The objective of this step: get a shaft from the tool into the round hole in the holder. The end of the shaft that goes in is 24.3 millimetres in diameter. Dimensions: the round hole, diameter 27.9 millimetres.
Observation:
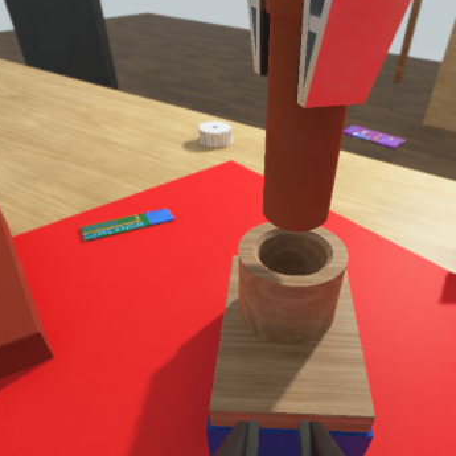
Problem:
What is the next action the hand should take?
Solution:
It's lined up and straight, so slide it straight in.
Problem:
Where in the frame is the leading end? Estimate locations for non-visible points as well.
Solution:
(294,216)
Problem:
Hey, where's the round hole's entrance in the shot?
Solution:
(293,249)
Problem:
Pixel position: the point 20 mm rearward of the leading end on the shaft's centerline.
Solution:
(300,164)
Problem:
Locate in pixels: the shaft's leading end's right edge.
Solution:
(322,219)
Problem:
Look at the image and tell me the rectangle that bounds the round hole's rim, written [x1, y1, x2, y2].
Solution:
[258, 230, 328, 272]
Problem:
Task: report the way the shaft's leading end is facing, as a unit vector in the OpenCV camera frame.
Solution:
[-0.05, 0.72, 0.69]
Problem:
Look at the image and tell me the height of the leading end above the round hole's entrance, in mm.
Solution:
14.3
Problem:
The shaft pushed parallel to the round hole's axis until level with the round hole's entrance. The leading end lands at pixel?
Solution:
(291,248)
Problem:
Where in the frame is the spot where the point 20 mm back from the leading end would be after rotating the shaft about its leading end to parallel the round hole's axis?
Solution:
(300,164)
